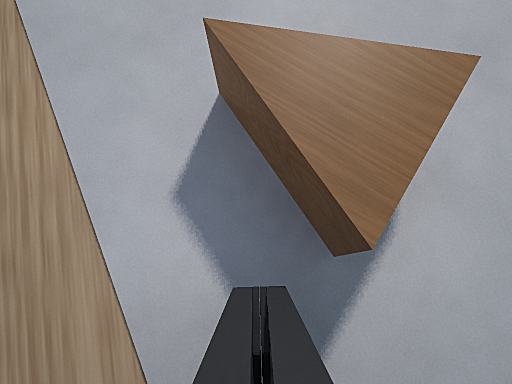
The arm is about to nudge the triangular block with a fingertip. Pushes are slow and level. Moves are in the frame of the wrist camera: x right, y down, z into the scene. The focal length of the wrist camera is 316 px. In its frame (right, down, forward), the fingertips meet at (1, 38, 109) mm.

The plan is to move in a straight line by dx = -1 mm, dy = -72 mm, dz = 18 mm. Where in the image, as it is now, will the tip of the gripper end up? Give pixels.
(256, 107)

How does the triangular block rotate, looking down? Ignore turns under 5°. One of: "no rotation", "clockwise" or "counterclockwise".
clockwise
